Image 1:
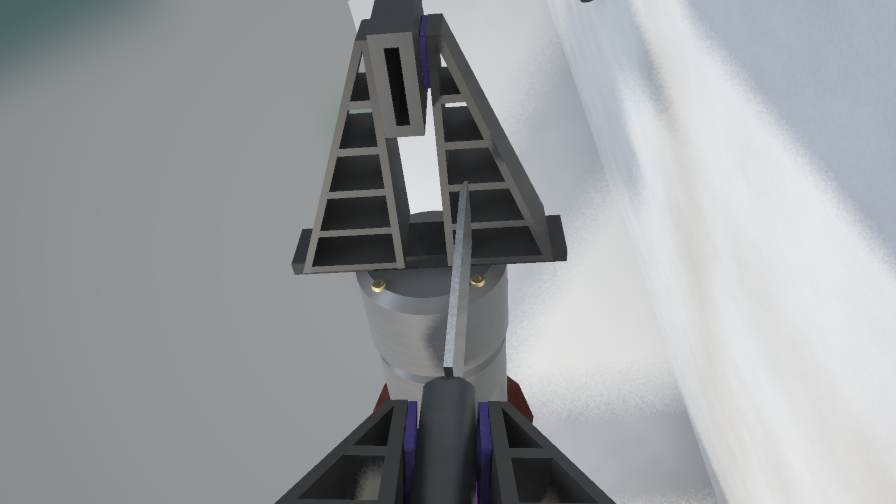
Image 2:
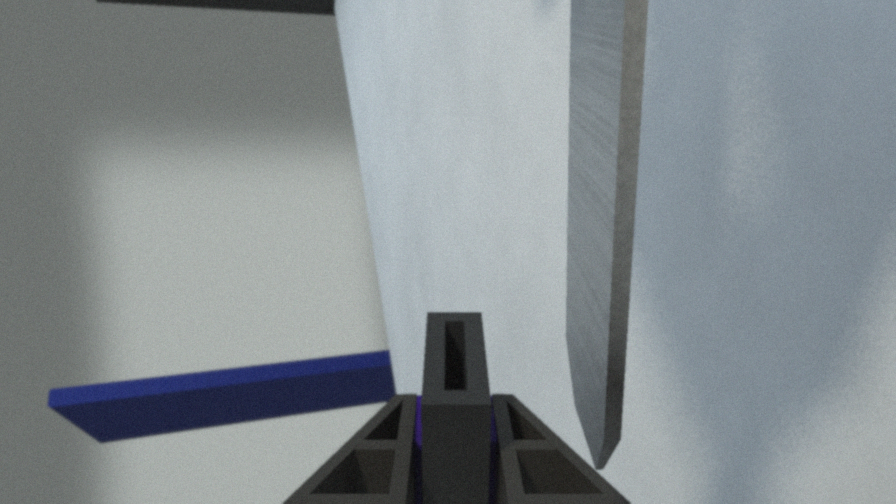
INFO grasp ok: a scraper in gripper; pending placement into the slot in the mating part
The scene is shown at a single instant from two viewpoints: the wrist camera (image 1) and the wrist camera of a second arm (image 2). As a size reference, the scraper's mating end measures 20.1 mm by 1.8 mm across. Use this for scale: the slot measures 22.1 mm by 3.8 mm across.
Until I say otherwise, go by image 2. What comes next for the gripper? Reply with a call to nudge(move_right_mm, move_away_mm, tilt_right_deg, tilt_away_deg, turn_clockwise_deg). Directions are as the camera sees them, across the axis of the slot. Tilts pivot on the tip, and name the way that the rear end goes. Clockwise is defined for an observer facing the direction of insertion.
nudge(-19.7, 28.4, 4, 1, 1)

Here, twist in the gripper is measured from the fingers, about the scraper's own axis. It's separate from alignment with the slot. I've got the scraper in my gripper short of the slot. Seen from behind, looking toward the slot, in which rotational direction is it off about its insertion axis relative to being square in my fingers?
Counter-clockwise

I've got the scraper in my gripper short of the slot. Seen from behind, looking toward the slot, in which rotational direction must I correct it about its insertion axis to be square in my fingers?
Clockwise
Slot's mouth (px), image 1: (397, 88)
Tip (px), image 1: (467, 197)
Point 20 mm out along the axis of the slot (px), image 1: (391, 133)
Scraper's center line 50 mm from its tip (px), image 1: (456, 343)
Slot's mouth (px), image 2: (455, 352)
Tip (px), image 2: (587, 435)
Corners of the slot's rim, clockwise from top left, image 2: (444, 320), (464, 320), (467, 390), (444, 390)
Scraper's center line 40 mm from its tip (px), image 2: (599, 106)
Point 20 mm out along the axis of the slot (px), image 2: (455, 247)
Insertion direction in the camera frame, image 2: [0.00, 0.92, 0.40]
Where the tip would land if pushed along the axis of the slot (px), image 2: (582, 483)
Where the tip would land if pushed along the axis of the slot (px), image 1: (467, 180)

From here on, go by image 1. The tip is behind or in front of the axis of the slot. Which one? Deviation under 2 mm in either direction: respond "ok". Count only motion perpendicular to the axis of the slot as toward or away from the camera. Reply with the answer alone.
Behind

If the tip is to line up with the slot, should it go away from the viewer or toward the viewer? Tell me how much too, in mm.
Toward, 28.3 mm
